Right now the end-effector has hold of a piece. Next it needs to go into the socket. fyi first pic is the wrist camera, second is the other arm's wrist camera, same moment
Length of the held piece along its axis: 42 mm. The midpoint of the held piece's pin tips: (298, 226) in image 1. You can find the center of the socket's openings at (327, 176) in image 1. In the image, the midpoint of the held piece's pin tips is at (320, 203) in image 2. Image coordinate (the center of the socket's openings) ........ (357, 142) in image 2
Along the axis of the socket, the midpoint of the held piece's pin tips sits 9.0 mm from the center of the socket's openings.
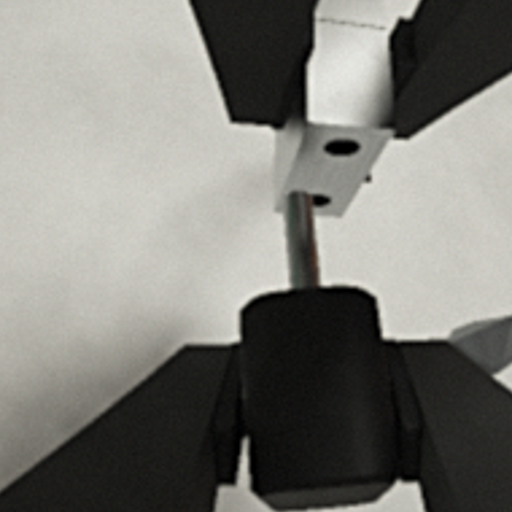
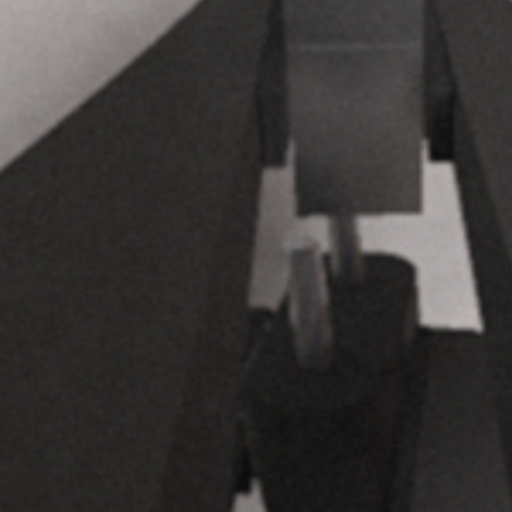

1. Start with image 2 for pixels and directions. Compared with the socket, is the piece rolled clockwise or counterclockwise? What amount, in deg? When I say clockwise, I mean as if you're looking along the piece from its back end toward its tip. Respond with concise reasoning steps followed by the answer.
Across its tip, its midline runs from (303, 203) to (337, 204)
Matched to the socket, that would run from (303, 204) to (337, 202)
So it's rolled about 12° counterclockwise
=> Counterclockwise, 12°
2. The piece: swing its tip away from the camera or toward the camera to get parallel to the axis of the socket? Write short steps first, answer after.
Tip at (320, 203)
30 mm back along its center line: (343, 387)
If it were straight, that would be at (330, 375)
The difference has a component of 13.9 px toward the camera
At about 4.81 px/mm, that's 13.9 / 4.81 = 2.9 mm
Its back end leans asin(2.9 / 30) = 6° that way, so its tip points away from the camera
=> Toward
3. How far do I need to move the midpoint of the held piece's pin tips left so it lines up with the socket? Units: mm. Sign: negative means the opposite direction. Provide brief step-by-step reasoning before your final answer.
Tip at (320, 203), socket at (357, 142)
Gap along the axis ≈ 9.0 mm
Pushed straight in, it lands at (317, 141)
Its miss has a component of 39.8 px left
Scale that way ≈ 8.5 px/mm
Offset = 39.8 / 8.5 = 4.7 mm
=> -4.7
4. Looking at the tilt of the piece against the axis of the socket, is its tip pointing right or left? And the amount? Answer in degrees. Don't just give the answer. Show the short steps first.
Tip at (320, 203)
30 mm back along its center line: (343, 387)
If it were straight, that would be at (330, 375)
The difference has a component of 12.6 px right
At about 7.31 px/mm, that's 12.6 / 7.31 = 1.7 mm
Its back end leans asin(1.7 / 30) = 3° that way, so its tip points left
=> Left, 3°
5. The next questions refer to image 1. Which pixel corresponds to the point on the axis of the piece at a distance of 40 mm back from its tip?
(324, 487)
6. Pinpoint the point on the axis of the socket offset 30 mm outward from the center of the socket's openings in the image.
(332, 359)
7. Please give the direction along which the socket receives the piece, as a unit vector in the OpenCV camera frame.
[-0.02, -0.93, 0.37]
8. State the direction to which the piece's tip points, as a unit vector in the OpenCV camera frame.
[-0.10, -0.89, 0.44]
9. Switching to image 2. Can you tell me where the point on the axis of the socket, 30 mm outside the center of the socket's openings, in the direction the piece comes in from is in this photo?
(363, 331)
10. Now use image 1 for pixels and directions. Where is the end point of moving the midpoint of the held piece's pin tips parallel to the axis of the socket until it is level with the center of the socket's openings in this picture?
(298, 175)
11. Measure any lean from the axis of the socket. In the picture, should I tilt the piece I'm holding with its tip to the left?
No
